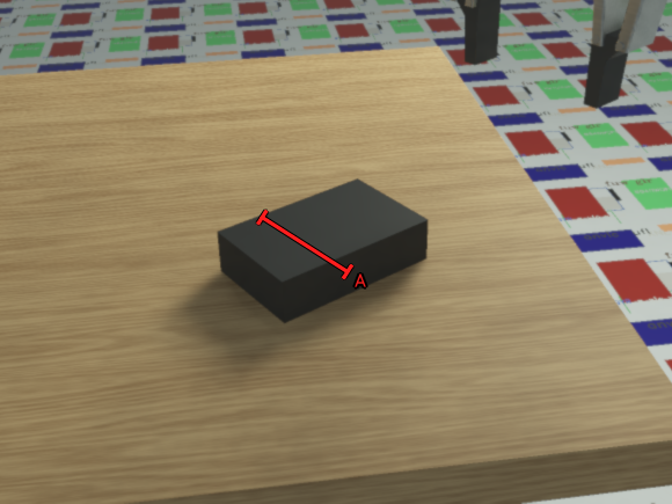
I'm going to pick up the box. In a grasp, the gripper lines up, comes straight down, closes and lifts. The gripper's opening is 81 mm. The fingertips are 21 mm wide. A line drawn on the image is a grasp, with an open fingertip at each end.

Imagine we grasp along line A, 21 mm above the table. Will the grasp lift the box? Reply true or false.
true
